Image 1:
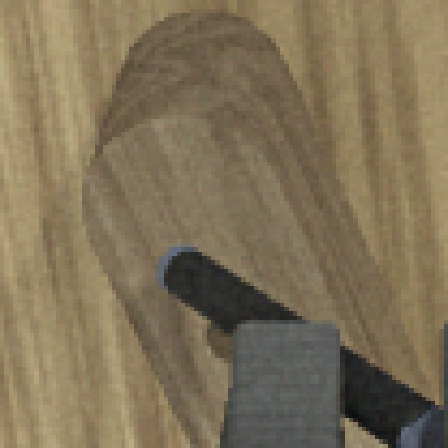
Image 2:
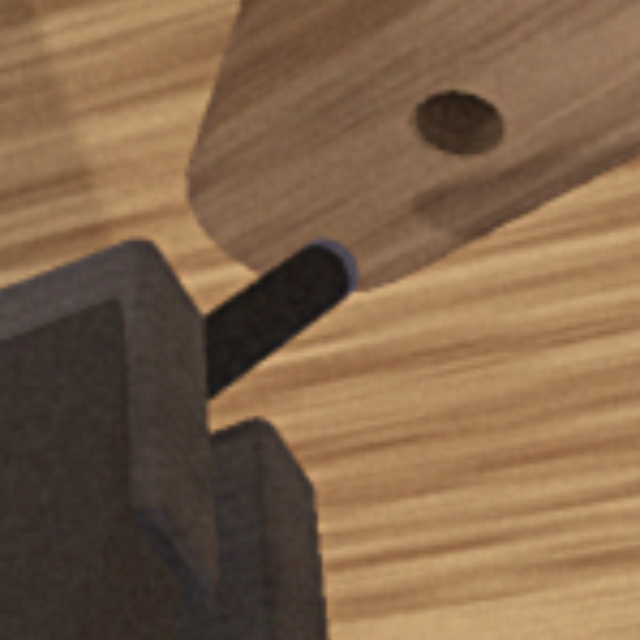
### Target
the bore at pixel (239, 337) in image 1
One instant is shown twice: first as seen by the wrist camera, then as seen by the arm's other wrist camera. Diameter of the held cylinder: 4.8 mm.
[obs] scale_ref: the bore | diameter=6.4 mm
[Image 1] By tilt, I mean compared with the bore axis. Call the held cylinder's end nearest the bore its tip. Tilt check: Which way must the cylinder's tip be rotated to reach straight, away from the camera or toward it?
The tip must be rotated 9° toward the camera.
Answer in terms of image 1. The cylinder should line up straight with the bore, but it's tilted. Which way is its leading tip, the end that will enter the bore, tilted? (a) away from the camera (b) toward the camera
a
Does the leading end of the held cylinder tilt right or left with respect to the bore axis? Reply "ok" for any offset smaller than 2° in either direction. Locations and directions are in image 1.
left
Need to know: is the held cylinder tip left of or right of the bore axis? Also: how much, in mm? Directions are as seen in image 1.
left, 6.6 mm
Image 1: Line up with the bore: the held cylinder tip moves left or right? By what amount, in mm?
right, 6.6 mm
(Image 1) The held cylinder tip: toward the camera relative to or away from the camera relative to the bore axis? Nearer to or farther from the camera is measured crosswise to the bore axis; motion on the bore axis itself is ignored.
toward
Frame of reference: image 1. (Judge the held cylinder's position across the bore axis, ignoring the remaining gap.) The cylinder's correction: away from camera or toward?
Away from the camera.
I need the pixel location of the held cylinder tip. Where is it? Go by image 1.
(178, 268)
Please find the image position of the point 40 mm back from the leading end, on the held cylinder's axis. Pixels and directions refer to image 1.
(402, 419)
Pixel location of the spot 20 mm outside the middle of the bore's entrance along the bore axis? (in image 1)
(227, 436)
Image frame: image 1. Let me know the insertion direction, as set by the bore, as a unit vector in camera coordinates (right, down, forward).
[-0.04, -0.34, 0.94]
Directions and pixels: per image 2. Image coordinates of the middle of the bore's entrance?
(458, 127)
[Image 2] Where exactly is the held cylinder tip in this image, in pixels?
(329, 269)
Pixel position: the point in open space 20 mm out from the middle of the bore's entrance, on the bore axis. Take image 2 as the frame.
(409, 340)
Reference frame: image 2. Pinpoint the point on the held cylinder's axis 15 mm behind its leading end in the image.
(235, 337)
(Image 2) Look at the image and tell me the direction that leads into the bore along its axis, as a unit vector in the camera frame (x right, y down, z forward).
[0.23, -0.67, 0.71]
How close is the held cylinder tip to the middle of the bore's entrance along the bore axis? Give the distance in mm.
7.1 mm
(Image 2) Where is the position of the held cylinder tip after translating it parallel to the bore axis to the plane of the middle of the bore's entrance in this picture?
(348, 197)
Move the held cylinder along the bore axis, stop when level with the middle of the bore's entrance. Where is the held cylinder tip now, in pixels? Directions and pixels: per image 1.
(184, 237)
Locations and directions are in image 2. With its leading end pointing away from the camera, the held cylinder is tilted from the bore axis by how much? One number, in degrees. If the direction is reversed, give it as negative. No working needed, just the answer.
25
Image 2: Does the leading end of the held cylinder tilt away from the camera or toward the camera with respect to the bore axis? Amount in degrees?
away, 25°
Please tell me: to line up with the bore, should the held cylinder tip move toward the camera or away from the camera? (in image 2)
toward
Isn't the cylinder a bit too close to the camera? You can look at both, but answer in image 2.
No
